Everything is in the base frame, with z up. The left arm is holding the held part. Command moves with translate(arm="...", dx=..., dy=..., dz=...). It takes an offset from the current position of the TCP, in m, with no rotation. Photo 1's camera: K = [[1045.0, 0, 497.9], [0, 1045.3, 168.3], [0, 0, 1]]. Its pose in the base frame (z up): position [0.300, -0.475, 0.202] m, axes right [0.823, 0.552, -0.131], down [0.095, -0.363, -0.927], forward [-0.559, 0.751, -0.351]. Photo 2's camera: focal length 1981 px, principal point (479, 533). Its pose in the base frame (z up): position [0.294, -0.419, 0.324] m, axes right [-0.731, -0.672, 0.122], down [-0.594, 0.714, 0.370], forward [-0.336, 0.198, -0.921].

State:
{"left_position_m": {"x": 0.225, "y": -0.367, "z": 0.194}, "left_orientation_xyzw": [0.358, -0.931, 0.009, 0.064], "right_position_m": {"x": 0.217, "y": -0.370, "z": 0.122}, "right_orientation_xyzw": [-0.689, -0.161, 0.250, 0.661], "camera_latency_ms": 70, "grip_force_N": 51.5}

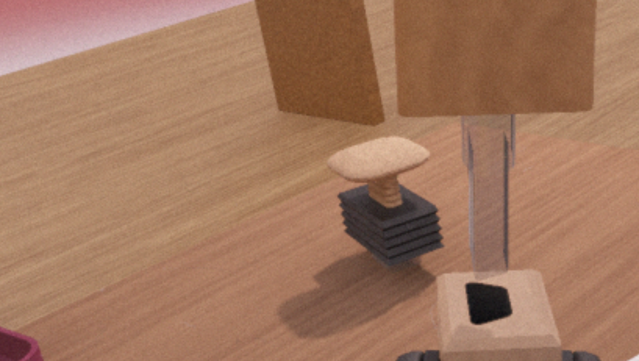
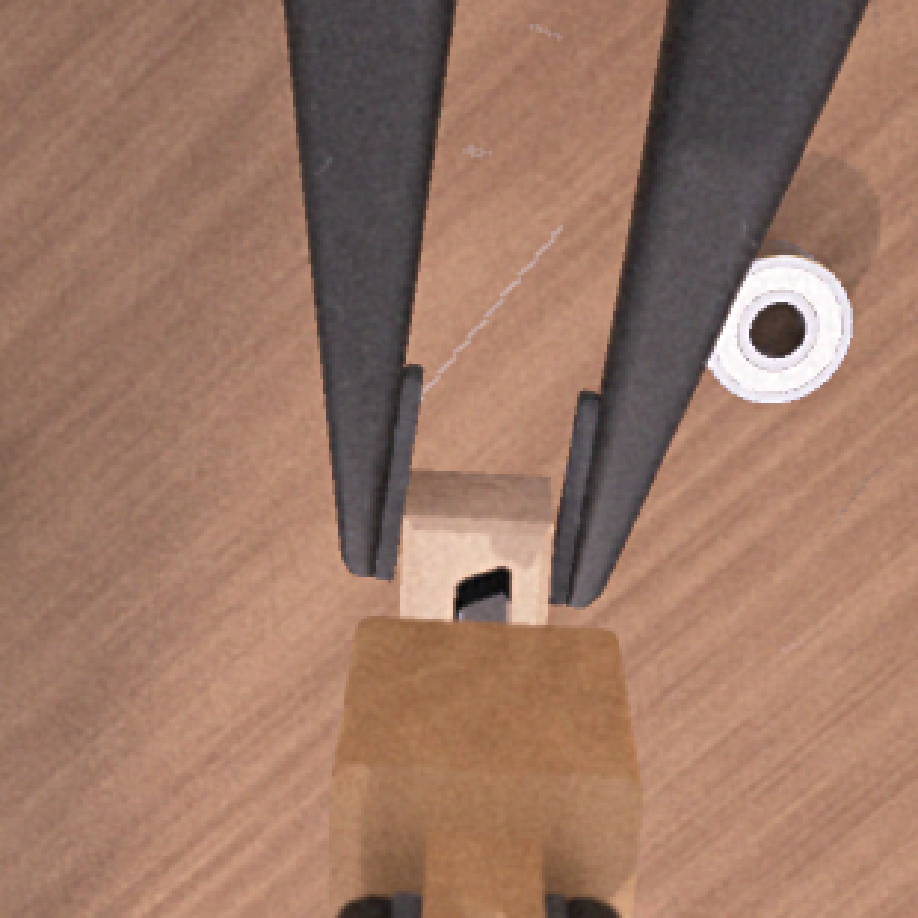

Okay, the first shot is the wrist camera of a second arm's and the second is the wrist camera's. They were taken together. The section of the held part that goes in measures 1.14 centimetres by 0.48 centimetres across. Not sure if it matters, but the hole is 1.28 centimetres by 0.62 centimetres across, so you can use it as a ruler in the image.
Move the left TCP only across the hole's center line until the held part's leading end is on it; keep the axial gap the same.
translate(arm="left", dx=0.000, dy=0.000, dz=0.000)
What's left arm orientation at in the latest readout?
[0.358, -0.931, 0.009, 0.064]
